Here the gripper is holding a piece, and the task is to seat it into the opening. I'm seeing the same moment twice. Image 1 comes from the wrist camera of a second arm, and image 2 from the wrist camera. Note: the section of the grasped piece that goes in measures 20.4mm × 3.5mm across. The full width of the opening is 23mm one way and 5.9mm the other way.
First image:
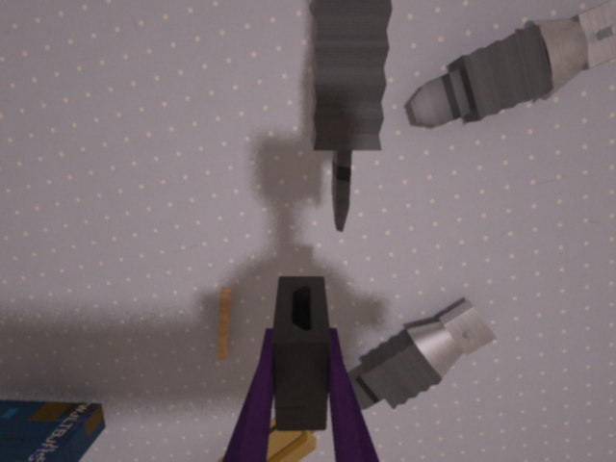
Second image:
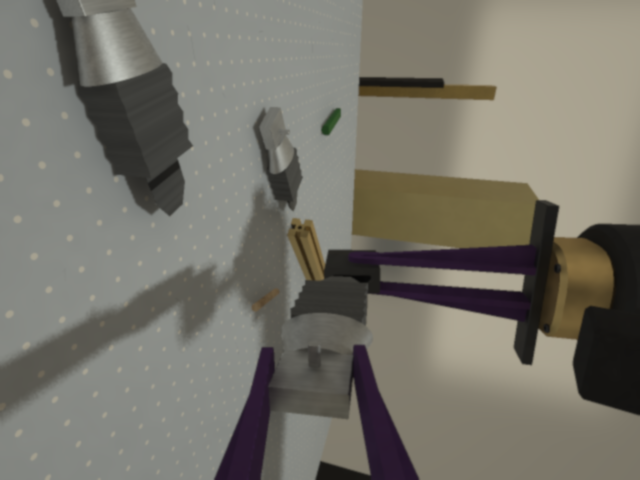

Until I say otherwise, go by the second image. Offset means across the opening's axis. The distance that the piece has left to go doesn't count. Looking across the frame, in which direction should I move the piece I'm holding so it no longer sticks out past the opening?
To the right.

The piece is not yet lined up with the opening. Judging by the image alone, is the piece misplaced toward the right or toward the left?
Toward the left

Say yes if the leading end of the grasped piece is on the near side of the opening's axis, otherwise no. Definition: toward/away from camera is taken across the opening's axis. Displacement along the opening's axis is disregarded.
Yes

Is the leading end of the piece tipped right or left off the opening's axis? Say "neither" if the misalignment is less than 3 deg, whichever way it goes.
Right
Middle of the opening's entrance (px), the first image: [301, 304]
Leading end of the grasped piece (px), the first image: [338, 226]
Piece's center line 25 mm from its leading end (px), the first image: [341, 141]
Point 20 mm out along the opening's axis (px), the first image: [301, 248]
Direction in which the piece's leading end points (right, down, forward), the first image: [0.00, 0.94, 0.35]
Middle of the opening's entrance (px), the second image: [352, 280]
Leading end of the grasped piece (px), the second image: [341, 278]
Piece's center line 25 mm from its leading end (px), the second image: [335, 298]
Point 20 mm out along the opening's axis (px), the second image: [352, 294]
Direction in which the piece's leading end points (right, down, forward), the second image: [0.16, -0.27, 0.95]
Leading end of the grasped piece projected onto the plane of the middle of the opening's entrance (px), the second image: [342, 262]
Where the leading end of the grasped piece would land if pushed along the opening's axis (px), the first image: [334, 293]
